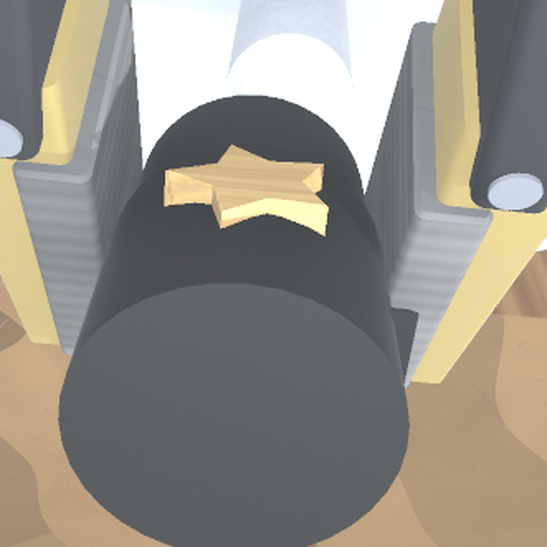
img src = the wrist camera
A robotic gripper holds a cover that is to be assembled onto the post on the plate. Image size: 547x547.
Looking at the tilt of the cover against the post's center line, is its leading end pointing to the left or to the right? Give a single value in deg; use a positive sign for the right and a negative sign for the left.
-1
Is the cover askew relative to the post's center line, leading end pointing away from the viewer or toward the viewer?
Away
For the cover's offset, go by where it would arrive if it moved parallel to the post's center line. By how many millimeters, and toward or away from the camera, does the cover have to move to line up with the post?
3.3 mm toward the camera.
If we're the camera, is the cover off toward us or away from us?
away from us
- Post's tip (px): (288, 95)
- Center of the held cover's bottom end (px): (251, 203)
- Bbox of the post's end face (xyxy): [225, 33, 352, 151]
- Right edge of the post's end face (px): (352, 99)
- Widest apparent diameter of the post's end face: 127 px
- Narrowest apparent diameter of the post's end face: 117 px
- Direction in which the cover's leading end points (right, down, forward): [0.04, -0.53, 0.85]
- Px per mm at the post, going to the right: 6.3
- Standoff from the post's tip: 26.6 mm
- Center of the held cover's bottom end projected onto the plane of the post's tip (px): (260, 112)
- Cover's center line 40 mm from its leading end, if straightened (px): (229, 416)
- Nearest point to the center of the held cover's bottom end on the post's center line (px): (284, 184)
